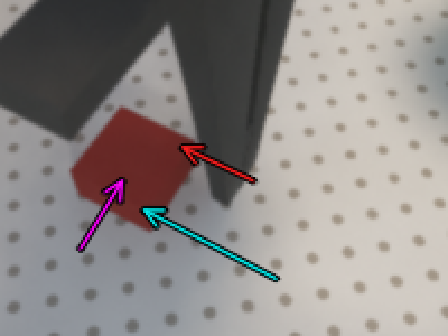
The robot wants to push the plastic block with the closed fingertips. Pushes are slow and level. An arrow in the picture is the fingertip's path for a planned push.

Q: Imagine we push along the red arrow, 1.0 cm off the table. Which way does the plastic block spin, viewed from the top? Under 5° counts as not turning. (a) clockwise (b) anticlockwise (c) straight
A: b
